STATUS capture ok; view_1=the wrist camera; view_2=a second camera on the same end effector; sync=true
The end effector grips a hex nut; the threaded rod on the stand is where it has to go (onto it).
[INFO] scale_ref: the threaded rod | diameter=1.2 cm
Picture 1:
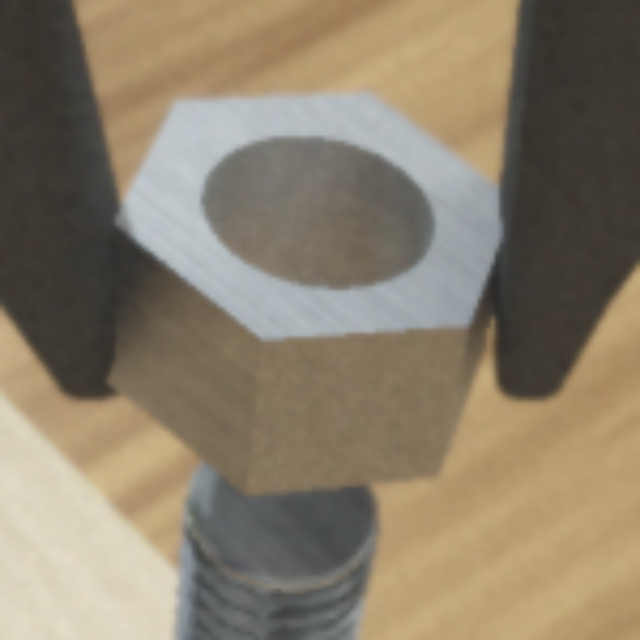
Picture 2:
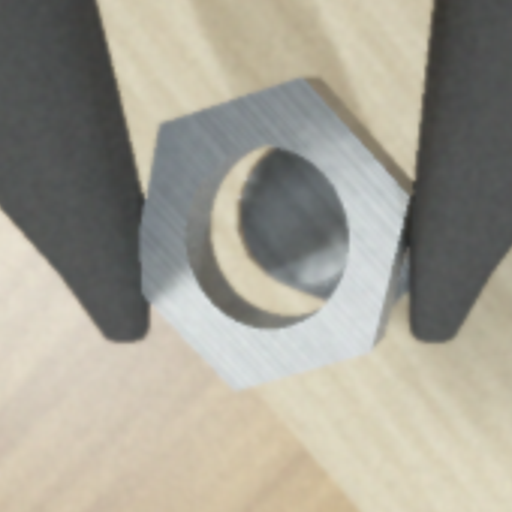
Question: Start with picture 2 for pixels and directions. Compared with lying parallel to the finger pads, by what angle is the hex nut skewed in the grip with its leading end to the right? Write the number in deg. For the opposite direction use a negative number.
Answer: 8
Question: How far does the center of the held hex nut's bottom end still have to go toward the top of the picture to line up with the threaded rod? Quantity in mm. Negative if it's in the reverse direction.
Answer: 2
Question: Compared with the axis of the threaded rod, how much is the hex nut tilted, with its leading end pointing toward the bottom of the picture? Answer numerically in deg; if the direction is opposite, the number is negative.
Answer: -9
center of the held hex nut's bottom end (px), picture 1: (298, 372)
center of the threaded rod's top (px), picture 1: (284, 503)
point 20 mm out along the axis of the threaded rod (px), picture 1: (321, 240)
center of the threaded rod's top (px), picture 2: (303, 213)
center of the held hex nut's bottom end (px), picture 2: (288, 230)
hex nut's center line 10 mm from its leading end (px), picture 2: (267, 240)
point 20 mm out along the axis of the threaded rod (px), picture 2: (263, 185)
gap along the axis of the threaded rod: 8 mm
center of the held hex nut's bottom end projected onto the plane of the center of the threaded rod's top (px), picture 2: (303, 240)
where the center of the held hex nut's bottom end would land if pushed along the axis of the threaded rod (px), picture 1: (284, 475)
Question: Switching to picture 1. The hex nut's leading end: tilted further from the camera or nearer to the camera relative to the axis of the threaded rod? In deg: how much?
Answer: nearer, 8°
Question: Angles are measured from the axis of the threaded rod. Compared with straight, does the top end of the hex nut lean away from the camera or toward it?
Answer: away
